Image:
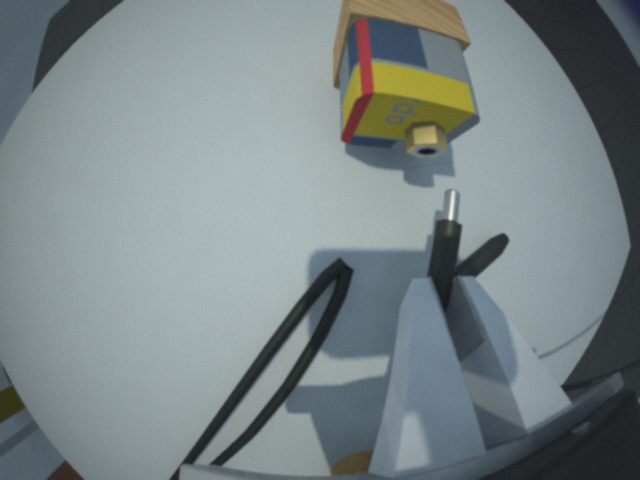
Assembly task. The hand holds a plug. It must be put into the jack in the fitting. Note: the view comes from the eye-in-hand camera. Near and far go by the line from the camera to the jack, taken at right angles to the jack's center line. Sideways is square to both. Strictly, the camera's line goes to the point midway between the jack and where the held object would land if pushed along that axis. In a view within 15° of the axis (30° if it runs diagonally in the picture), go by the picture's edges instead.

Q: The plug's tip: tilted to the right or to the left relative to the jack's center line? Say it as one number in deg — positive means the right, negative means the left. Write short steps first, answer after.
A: Tip at [452, 190]
30 mm back along its center line: [439, 281]
If it were straight, that would be at [452, 282]
The difference has a component of 13.0 px to the left
At about 2.97 px/mm, that's 13.0 / 2.97 = 4.4 mm
Its rear end leans asin(4.4 / 30) = 8° that way, so its tip points to the right
Answer: 8

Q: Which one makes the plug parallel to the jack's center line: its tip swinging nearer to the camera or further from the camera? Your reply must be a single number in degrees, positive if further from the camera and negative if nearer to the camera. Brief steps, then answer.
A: If it were straight, the plug would be seen about 78° from end-on
It's seen about 73° from end-on
Its rear end leans 78 - 73 = 5° nearer to the camera, so its tip points further from the camera
Answer: -5

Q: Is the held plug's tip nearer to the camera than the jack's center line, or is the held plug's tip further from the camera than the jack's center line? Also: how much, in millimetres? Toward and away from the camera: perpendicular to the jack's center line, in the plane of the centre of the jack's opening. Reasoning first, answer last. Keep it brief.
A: Tip at [452, 190], jack at [426, 151]
Gap along the axis ≈ 10.8 mm
Pushed straight in, it lands at [450, 160]
Its miss has a component of 9.5 px further from the camera
Scale that way ≈ 1.02 px/mm
Offset = 9.5 / 1.02 = 9.3 mm
Answer: 9.3 mm further
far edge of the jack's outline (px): [427, 154]
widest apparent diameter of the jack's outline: 19 px
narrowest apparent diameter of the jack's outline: 7 px
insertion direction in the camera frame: [0.01, -1.00, -0.01]
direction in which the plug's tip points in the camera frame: [0.18, -0.98, 0.01]
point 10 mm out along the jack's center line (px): [429, 182]
